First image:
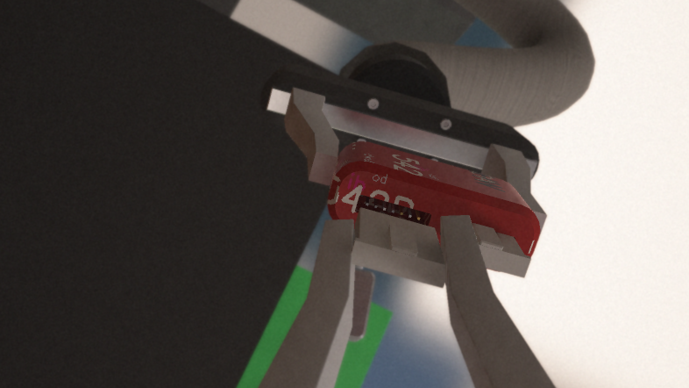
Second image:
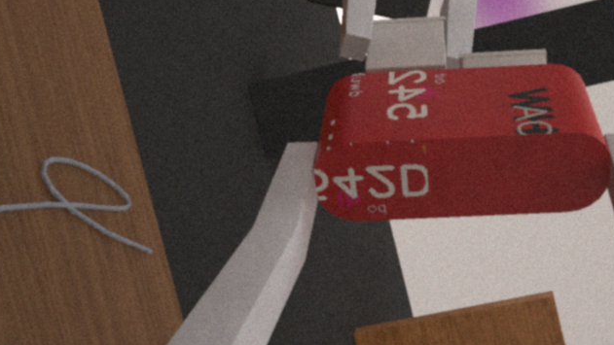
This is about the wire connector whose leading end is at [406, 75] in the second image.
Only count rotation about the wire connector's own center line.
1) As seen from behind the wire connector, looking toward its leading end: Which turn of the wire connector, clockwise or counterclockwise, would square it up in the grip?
Counterclockwise

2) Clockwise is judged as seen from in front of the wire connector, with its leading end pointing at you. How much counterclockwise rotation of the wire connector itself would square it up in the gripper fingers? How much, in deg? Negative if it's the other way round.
-19

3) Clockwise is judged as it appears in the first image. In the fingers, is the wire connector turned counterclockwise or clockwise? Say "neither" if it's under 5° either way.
Clockwise
